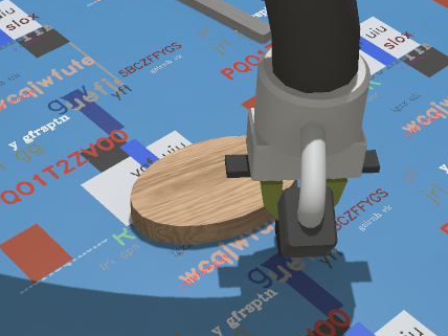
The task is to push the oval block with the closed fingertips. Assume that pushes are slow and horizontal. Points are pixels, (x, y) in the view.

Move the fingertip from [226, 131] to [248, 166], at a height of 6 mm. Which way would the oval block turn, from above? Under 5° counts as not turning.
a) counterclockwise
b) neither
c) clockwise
c
